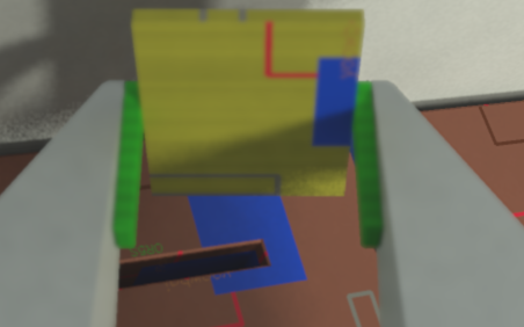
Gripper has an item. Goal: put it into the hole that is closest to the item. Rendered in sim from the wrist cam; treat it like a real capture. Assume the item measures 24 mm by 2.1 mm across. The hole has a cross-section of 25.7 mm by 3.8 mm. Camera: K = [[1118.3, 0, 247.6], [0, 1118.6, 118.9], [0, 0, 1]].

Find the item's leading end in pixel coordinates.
(248, 190)
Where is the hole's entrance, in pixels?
(184, 265)
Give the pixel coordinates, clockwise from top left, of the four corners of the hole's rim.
(96, 265), (261, 241), (268, 264), (101, 290)
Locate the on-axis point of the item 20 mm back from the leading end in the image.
(248, 89)
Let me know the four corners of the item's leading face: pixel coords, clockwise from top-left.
(153, 183), (343, 183), (343, 197), (152, 197)
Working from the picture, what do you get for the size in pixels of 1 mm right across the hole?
6.7
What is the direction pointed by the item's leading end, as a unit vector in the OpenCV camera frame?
[0.00, 0.61, 0.79]
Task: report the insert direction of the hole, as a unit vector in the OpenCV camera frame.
[-0.29, 0.51, 0.81]
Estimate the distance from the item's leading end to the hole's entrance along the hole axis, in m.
0.0265
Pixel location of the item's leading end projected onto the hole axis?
(236, 179)
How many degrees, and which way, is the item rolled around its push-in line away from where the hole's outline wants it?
17° clockwise.
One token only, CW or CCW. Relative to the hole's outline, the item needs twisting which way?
CCW
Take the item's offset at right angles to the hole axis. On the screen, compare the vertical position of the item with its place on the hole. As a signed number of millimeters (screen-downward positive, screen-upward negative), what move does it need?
-1.2 mm
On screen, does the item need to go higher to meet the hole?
Yes
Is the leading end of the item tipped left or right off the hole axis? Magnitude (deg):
17° right
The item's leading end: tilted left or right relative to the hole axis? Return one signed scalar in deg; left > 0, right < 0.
-17
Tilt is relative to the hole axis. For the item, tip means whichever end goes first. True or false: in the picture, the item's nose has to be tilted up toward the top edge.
True
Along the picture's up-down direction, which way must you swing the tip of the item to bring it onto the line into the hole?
Upward
